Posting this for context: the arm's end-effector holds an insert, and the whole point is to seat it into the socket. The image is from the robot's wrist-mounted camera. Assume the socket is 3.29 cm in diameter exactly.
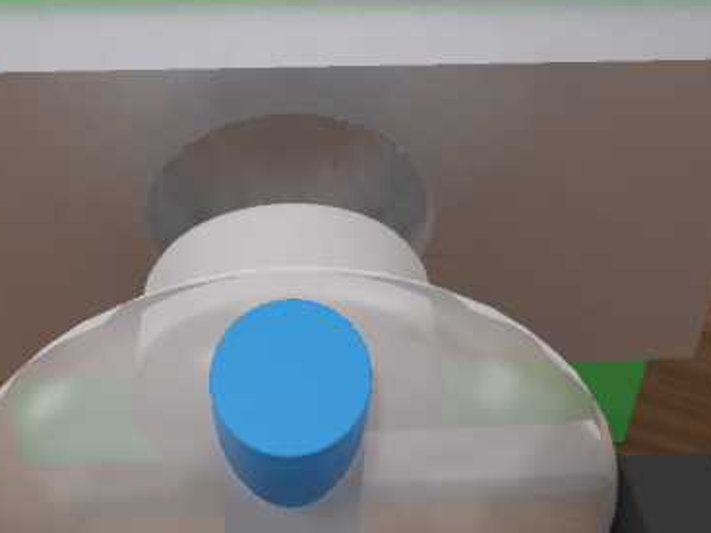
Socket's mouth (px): [289, 224]
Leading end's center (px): [287, 285]
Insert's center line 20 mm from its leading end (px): [291, 492]
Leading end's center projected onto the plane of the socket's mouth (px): [286, 196]
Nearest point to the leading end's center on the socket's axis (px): [291, 314]

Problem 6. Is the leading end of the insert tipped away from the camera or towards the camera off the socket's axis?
Towards

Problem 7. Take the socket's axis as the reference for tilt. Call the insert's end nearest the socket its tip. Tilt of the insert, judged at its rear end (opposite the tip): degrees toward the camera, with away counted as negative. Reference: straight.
-7°

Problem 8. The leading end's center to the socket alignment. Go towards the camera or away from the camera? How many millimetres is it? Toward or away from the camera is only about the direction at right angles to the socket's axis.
Away, 4.6 mm
